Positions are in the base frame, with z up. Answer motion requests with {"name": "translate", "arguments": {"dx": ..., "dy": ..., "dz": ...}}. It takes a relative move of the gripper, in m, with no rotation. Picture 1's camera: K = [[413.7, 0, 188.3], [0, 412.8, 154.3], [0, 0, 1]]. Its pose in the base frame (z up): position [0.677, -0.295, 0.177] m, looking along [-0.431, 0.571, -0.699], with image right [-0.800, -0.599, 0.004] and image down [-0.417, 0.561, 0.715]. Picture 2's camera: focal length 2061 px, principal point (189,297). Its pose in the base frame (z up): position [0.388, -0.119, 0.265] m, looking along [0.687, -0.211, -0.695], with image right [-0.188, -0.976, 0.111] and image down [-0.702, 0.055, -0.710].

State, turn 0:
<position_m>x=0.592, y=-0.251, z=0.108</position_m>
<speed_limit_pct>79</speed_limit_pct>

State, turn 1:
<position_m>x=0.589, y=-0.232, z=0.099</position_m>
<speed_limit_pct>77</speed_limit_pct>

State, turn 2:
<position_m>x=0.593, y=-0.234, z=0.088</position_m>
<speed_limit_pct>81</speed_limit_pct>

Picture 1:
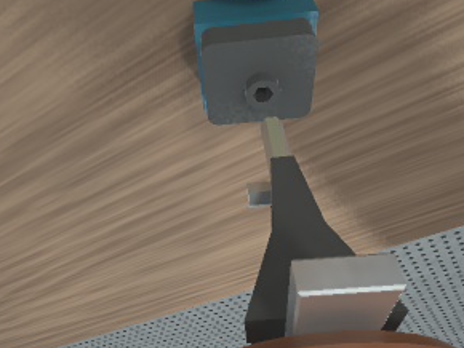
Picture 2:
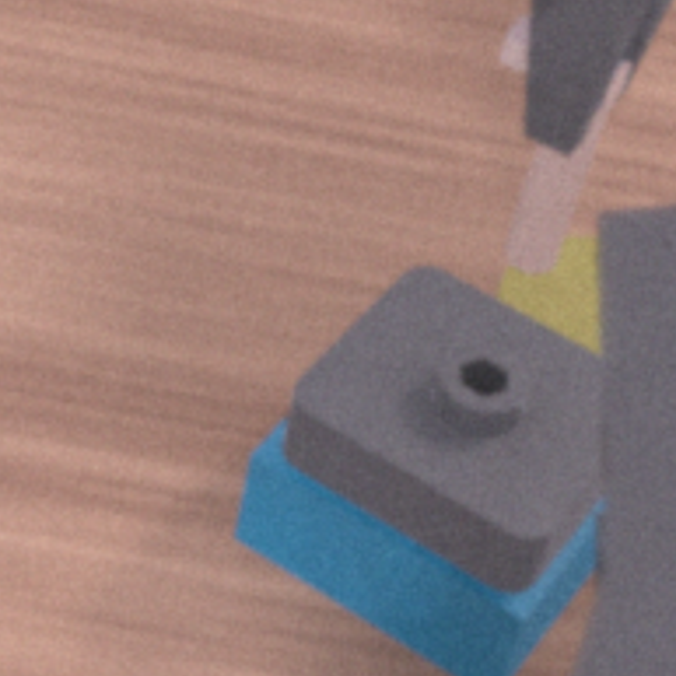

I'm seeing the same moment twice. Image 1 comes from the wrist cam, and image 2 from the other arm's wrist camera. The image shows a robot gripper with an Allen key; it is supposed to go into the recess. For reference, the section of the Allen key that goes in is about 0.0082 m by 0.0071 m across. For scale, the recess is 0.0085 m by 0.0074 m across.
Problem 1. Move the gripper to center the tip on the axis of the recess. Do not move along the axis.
{"name": "translate", "arguments": {"dx": -0.003, "dy": 0.003, "dz": 0.000}}
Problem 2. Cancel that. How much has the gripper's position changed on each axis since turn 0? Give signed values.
x=0.001, y=0.017, z=-0.020
